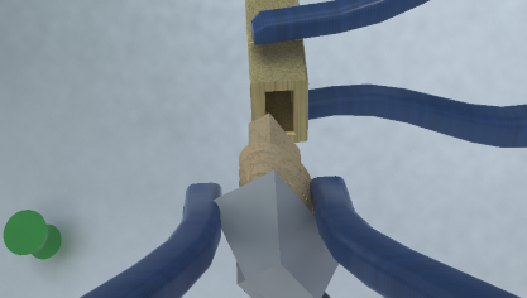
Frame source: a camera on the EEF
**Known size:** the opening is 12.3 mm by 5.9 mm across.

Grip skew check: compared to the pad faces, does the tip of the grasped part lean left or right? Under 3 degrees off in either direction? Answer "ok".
ok
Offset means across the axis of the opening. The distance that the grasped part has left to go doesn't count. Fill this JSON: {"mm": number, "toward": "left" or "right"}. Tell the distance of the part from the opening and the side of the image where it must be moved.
{"mm": 1.5, "toward": "right"}
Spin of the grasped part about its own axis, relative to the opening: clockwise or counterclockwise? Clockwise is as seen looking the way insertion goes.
Counterclockwise
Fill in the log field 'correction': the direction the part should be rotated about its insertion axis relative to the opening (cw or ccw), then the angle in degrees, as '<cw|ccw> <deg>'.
cw 31
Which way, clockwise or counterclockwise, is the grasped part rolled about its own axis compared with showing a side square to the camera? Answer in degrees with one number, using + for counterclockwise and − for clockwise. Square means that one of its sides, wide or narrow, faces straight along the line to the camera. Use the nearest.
30
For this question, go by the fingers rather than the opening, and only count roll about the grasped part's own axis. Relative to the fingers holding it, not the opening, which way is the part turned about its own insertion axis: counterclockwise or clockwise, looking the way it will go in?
Counterclockwise
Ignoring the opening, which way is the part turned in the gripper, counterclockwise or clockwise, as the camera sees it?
It's turned counterclockwise in the gripper.
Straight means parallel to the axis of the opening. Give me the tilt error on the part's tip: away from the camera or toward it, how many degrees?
Away from the camera, 6°
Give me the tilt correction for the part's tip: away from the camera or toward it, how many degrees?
Toward the camera, 6°
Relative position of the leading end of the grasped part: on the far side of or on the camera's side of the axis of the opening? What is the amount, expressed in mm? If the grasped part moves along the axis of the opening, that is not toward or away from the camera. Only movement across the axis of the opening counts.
Camera's side, 9.3 mm
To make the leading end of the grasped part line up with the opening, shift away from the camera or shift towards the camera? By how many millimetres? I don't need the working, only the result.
Away, 9.3 mm
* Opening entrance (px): x=279, y=113
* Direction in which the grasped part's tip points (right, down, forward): [-0.06, -0.71, 0.70]
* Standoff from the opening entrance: 15.1 mm
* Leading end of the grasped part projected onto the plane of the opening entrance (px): x=270, y=81
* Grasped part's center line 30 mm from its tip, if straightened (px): x=284, y=262
